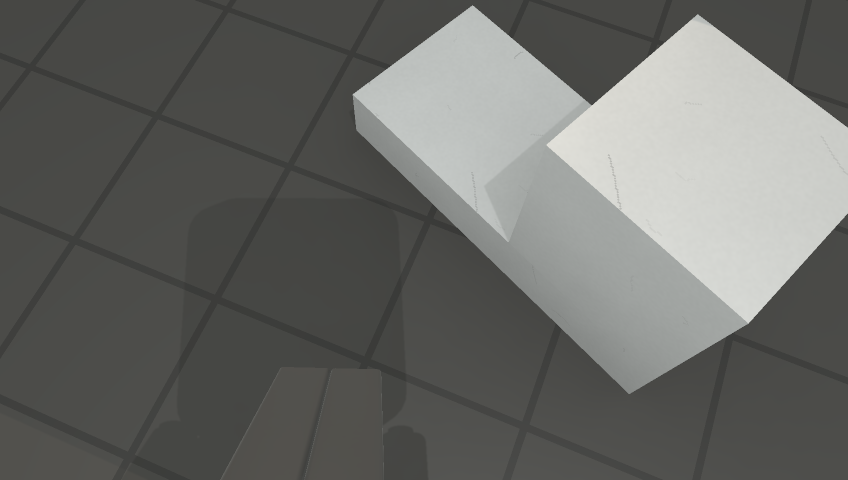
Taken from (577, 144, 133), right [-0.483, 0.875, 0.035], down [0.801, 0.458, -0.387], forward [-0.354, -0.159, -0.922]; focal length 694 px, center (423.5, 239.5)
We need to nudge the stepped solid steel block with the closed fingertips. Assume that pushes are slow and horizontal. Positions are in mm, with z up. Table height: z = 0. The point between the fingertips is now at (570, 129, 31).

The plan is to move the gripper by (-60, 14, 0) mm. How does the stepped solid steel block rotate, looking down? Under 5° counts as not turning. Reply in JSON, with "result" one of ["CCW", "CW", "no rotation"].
{"result": "CW"}

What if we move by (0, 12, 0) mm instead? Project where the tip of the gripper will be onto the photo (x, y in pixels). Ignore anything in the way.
(402, 469)

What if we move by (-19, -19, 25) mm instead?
(264, 188)
